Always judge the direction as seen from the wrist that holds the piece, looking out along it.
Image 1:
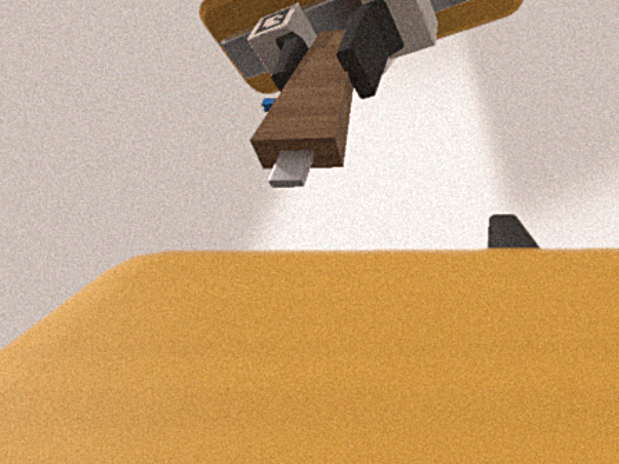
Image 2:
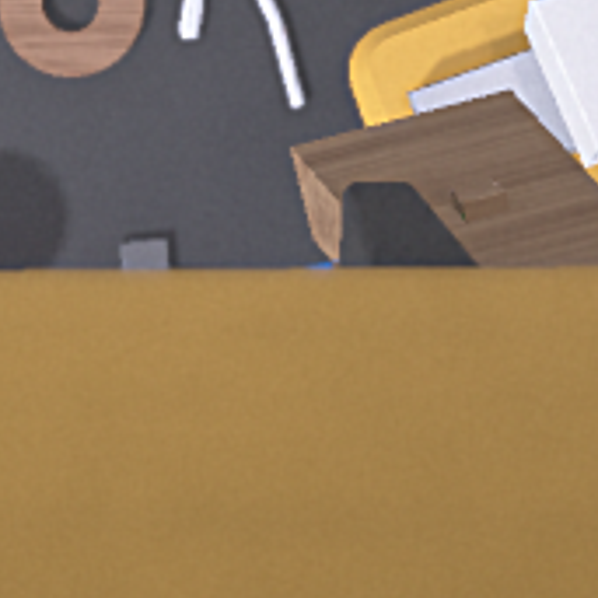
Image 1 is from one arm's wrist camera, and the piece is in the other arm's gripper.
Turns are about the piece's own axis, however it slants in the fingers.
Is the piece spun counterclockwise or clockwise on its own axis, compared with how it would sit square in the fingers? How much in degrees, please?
15.3° counterclockwise
